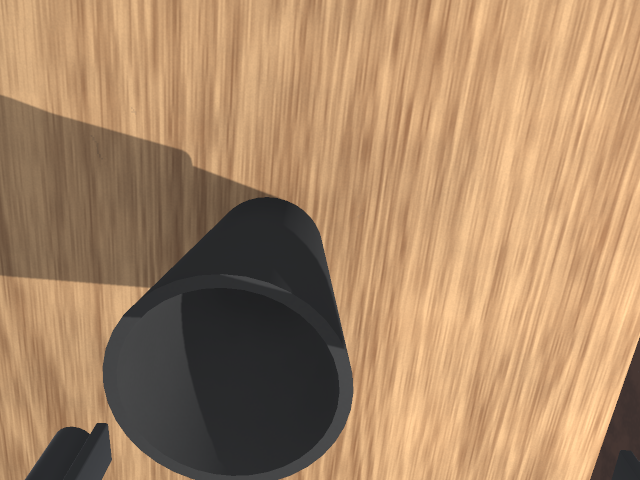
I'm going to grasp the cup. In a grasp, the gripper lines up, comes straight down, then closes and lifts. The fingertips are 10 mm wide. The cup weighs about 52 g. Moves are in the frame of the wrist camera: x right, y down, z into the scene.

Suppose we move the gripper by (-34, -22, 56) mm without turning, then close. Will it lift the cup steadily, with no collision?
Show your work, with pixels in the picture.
Open fingertips: (68, 304) and (405, 321)
Their height above the table: 60 mm
Way in: clear.
The fingers overlap it by 33 mm from their tips.
Width at the pads: 59 mm
Once gripped, the pads press on it about 5° from head-on.
Weight: about 52 g
Center of mass: (253, 300), 3 mm horizontally from the middle of where it's gripped
The pads can hold that.
Answer: Yes.

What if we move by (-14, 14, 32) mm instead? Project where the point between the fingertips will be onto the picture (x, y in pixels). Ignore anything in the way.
(297, 461)
